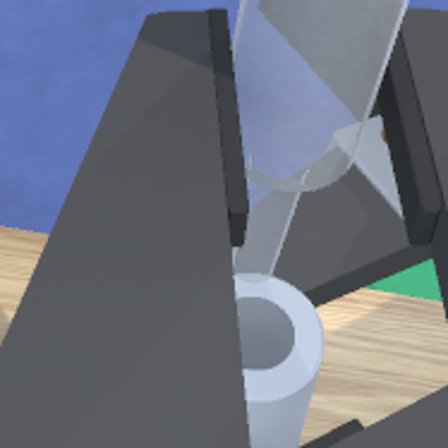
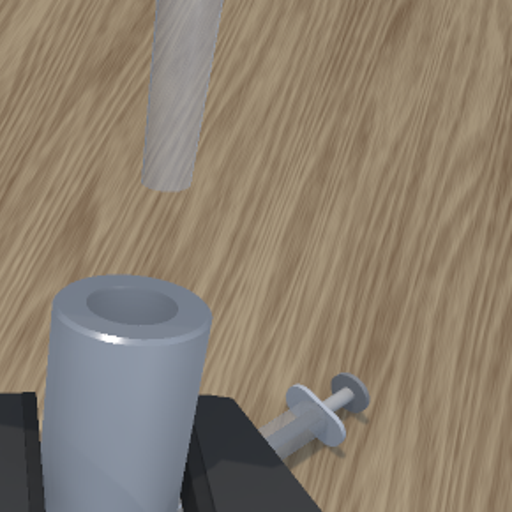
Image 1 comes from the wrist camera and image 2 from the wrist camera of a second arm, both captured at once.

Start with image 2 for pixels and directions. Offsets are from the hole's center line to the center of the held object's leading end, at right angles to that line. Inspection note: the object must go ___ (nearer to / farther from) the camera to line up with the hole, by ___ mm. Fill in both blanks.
Nearer to, 1 mm

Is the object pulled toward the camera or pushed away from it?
pushed

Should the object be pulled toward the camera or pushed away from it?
pulled

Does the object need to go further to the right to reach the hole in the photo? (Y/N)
N

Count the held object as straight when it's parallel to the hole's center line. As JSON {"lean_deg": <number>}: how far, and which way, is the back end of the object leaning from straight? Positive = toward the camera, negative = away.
{"lean_deg": 3}
